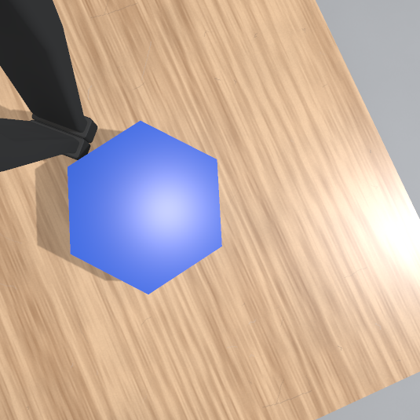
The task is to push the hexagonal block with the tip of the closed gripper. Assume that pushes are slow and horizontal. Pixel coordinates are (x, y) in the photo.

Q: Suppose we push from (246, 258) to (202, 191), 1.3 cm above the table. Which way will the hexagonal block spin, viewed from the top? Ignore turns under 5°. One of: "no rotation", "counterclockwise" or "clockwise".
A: counterclockwise
